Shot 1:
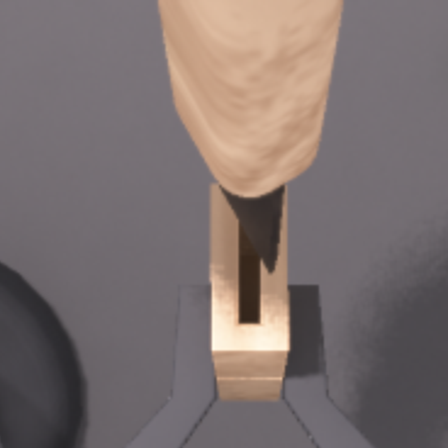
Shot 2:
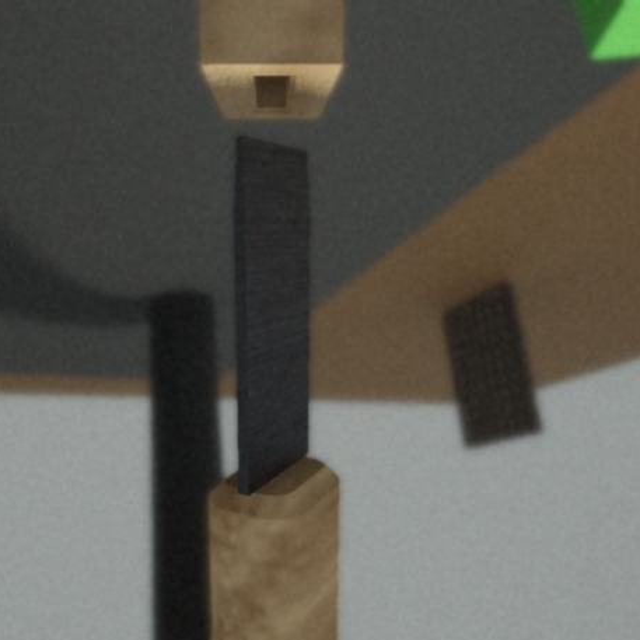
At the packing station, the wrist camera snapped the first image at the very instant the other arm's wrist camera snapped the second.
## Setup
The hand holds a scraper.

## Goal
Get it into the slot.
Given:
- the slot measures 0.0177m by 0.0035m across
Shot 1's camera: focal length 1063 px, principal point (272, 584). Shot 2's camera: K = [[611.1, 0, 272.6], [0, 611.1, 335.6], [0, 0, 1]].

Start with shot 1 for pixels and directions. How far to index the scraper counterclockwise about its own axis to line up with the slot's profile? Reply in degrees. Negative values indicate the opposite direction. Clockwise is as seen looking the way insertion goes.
-30

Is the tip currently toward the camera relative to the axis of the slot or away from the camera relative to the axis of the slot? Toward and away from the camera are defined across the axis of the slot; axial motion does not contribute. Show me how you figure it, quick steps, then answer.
Shot 1: tip at (246, 230), slot at (249, 267)
Shot 2: tip at (275, 144), slot at (271, 97)
Let g be the gap along the axis, d the offset away from shot 1's camera, and s the offset to the right in shot 1
s ≈ -0.4 mm
In shot 1 it looks 5.6 mm out along the axis: 0.26 g + 0.96 d = 5.6
In shot 2 it looks 5.1 mm out along the axis: 0.98 g + 0.2 d = 5.1
Solving: g = 4.2 mm, d = 4.7 mm
Final answer: away

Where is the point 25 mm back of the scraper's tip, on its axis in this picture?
(246, 171)

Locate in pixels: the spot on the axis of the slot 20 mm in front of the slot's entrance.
(249, 228)

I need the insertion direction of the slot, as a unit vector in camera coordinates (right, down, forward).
[-0.02, -0.02, 1.00]

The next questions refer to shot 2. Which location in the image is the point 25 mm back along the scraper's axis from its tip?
(275, 354)

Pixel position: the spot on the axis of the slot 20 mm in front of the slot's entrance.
(272, 283)

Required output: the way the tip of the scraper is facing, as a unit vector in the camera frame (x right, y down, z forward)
[0.00, -0.99, -0.17]

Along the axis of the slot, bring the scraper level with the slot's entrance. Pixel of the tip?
(274, 105)

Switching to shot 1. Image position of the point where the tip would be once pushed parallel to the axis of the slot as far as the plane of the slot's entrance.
(246, 238)
